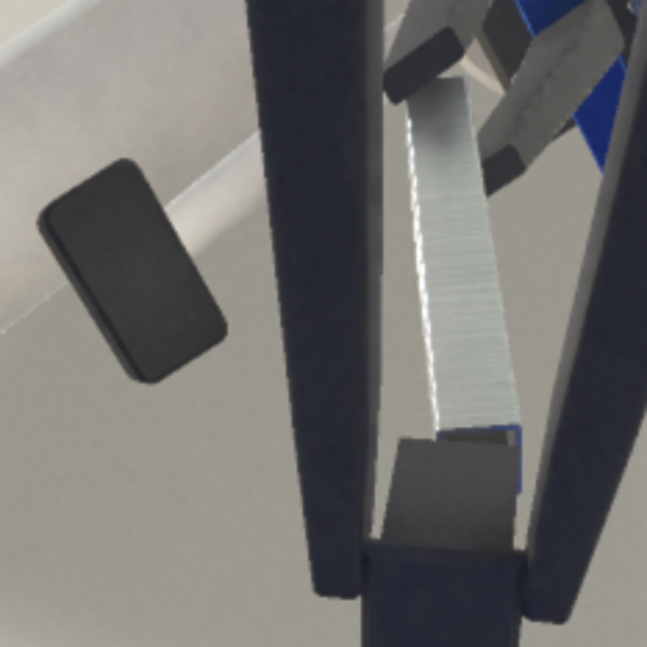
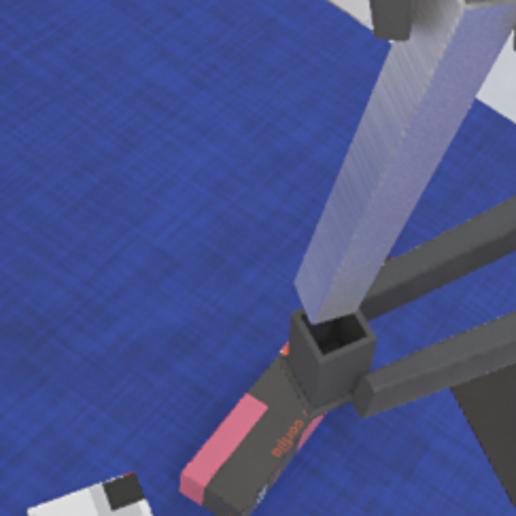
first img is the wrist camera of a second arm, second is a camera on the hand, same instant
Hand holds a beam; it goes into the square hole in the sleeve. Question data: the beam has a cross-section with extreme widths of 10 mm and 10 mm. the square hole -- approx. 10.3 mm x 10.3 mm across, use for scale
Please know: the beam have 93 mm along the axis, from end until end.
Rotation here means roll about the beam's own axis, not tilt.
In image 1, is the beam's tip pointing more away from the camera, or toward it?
toward

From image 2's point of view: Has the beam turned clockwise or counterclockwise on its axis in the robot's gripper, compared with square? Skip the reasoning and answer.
counterclockwise

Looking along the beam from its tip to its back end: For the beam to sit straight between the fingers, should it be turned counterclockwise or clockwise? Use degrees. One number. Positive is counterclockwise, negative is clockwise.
29.8
